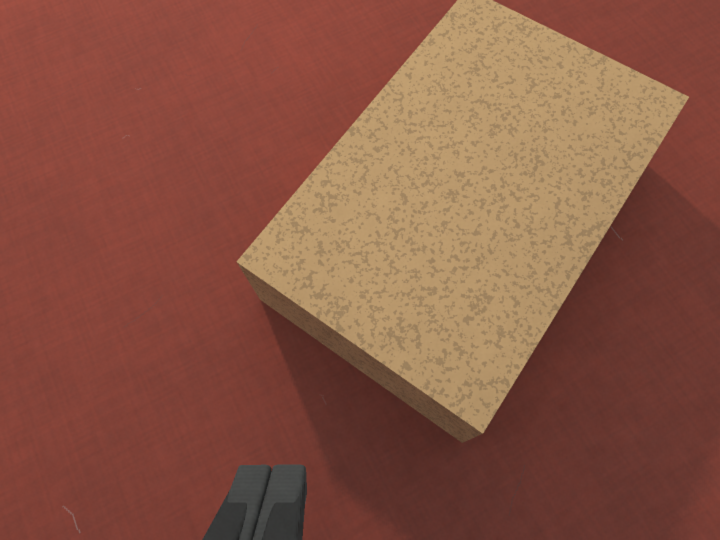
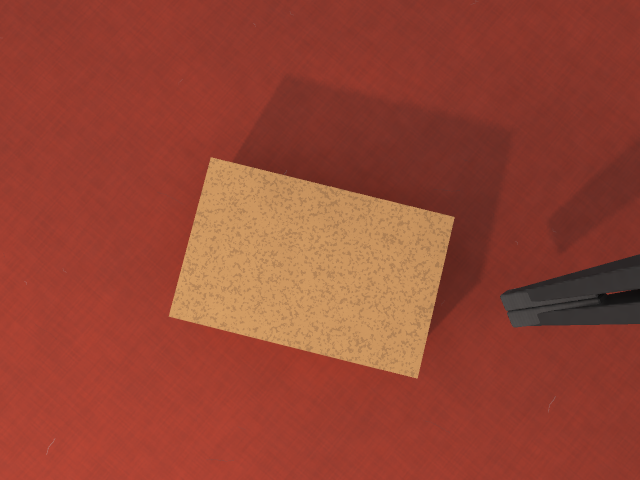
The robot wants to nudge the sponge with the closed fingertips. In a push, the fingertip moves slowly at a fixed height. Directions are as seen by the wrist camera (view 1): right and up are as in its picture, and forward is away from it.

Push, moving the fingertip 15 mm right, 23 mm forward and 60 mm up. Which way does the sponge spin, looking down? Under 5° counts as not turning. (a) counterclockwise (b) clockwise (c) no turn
b

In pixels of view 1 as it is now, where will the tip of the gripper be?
(344, 219)

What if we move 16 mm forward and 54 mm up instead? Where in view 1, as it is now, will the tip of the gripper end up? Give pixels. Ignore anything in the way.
(283, 241)

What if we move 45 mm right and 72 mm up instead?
(474, 156)

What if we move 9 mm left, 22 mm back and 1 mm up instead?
(203, 518)

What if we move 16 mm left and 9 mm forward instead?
(213, 465)

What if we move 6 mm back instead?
(268, 489)
